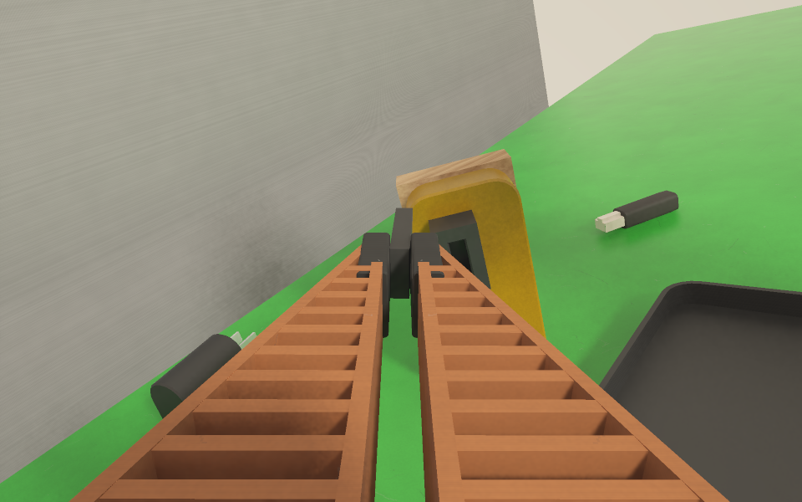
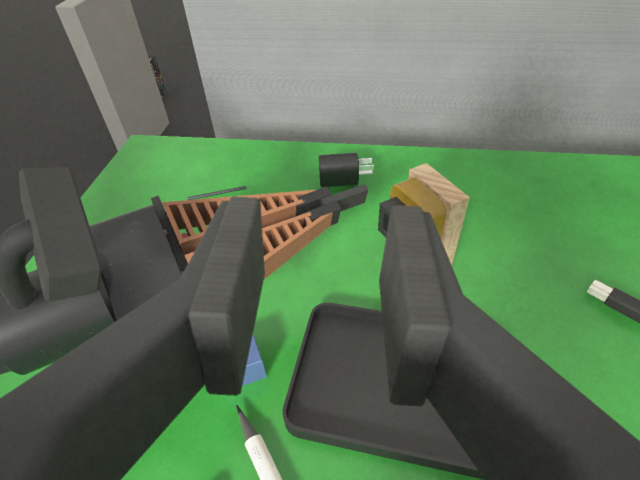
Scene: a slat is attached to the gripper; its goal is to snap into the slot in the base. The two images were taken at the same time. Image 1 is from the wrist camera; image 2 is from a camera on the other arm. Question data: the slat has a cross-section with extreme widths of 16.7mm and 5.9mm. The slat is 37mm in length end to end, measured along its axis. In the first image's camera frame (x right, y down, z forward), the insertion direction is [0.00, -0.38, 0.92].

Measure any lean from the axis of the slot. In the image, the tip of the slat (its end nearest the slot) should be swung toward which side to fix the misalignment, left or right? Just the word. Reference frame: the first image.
left

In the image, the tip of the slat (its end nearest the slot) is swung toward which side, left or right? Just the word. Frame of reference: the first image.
right

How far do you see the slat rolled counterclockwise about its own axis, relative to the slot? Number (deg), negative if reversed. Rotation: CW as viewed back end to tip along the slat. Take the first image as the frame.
-15

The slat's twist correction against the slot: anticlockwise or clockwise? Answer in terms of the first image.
The twist correction is anticlockwise.

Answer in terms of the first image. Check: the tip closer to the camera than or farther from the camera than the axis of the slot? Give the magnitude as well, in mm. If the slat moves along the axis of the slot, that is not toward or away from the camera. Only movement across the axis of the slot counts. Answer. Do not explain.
19.8 mm closer

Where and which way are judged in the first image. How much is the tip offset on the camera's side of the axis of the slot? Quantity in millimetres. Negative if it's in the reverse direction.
19.8
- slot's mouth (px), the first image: x=461, y=262
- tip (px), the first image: x=404, y=229
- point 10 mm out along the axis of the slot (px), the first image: x=464, y=273
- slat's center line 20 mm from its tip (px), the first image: x=401, y=251
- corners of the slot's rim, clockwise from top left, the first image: x=448, y=244, x=464, y=240, x=473, y=279, x=458, y=283
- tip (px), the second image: x=365, y=193
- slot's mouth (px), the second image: x=385, y=223
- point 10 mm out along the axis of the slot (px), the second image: x=374, y=227
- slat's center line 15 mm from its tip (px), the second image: x=348, y=199
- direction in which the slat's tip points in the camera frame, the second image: [0.90, -0.34, 0.28]
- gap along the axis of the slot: 8.2 mm
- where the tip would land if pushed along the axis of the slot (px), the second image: x=374, y=190
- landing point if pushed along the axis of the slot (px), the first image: x=404, y=222

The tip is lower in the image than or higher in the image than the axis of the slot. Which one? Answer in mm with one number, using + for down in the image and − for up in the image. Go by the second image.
-27.4

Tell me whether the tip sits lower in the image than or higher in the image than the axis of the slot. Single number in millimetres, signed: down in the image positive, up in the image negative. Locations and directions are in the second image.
-27.4
